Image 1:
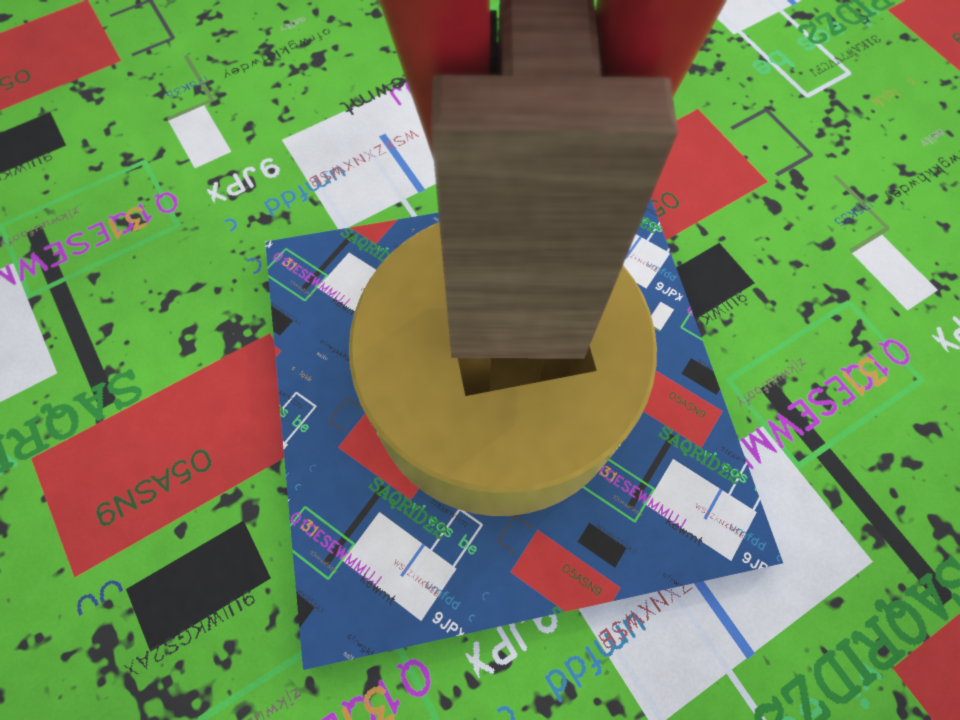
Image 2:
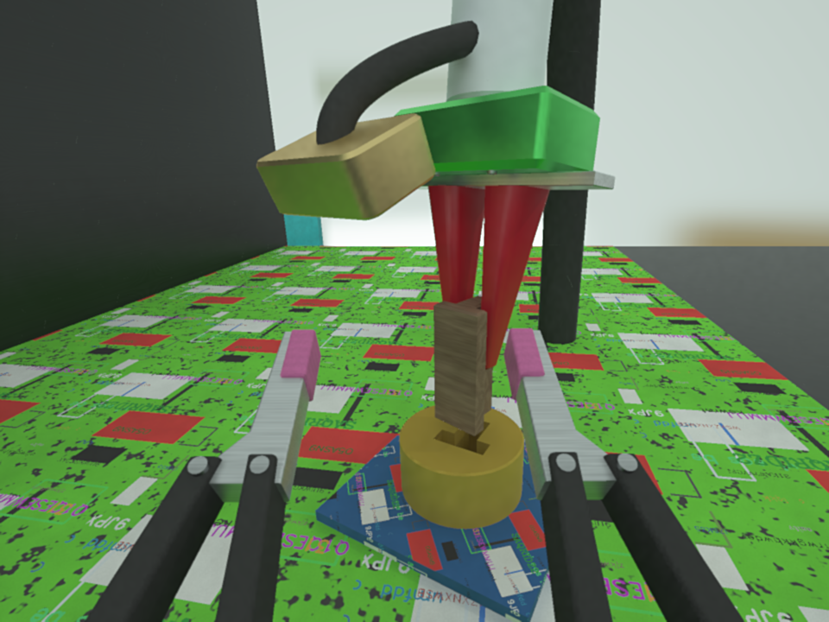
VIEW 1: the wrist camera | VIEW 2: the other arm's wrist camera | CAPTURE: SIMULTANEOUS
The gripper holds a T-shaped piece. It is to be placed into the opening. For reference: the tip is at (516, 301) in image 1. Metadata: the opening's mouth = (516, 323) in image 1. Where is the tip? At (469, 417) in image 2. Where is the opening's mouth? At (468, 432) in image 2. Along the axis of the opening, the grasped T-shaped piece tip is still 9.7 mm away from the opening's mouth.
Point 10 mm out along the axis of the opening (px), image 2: (469, 418)
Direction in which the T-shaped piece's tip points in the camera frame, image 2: [0.02, 0.95, 0.31]
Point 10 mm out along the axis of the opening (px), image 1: (519, 304)
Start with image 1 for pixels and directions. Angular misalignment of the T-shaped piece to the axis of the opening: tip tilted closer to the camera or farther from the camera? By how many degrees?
Closer, 0.4°
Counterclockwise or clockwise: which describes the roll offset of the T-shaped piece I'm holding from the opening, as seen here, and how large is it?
Clockwise, 11.6°.
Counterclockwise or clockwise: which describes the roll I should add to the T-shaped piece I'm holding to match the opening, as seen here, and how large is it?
Counterclockwise, 11.6°.
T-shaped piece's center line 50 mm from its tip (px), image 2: (470, 339)
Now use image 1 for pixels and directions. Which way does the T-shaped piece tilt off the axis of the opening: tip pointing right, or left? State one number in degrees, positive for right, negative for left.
-0.5
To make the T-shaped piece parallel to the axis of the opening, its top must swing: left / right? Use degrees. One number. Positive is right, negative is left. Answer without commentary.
-0.5
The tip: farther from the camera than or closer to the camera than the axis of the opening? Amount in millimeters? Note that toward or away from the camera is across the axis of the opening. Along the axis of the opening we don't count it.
Farther, 0.8 mm
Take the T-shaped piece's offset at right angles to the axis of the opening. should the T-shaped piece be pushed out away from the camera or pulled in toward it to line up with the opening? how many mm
pulled in toward the camera, 0.8 mm
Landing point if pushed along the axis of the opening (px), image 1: (514, 320)
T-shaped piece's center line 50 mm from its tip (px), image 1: (535, 151)
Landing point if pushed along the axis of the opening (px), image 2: (469, 431)
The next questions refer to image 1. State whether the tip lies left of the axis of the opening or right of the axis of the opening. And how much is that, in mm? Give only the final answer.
Left, 0.7 mm
